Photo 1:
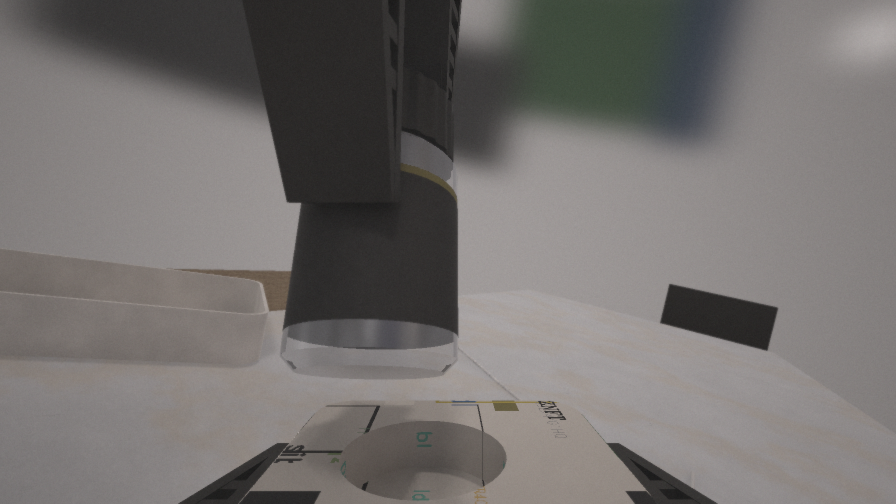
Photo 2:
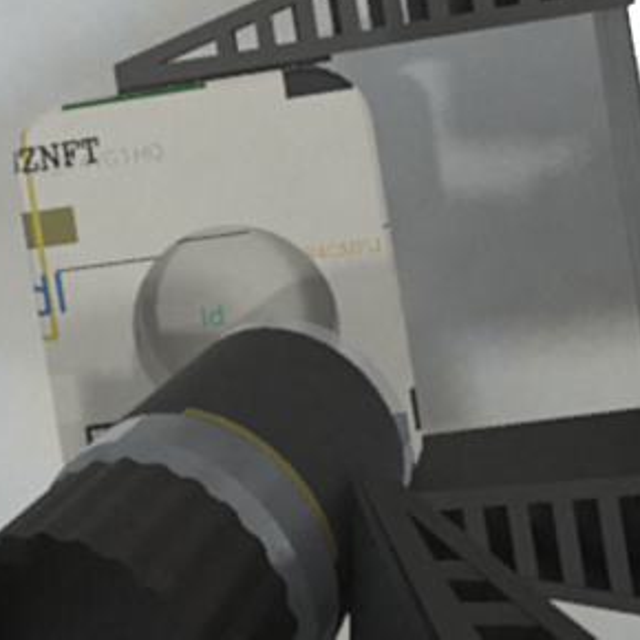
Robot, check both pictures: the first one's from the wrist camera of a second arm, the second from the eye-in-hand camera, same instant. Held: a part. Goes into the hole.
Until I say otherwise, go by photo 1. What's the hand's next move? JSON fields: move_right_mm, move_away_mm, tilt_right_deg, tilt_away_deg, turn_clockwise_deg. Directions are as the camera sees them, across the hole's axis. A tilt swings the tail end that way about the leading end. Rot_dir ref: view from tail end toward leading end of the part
{"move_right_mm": 8.4, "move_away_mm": 6.2, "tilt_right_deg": -3, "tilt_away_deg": -21, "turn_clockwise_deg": 0}

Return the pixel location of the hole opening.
x=423, y=453

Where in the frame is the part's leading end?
x=370, y=373

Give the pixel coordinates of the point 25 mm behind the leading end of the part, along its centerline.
x=380, y=224

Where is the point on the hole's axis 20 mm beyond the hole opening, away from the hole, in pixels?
x=423, y=334

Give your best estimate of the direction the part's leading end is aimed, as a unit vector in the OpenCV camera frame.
[0.00, 0.93, -0.36]

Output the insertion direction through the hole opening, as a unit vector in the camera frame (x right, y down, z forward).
[0.00, 1.00, -0.01]

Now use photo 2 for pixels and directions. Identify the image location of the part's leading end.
x=300, y=424

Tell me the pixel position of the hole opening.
x=234, y=327

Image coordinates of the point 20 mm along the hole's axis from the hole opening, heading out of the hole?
x=227, y=381

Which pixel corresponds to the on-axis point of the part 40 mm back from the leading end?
x=134, y=633

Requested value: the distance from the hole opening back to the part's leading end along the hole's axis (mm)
15 mm

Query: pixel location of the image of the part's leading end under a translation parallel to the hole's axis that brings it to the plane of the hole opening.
x=297, y=377

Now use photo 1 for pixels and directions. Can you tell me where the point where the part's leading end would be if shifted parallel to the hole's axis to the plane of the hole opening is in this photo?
x=370, y=474

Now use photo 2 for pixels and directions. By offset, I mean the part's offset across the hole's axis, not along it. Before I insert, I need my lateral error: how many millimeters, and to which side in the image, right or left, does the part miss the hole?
8 mm, right
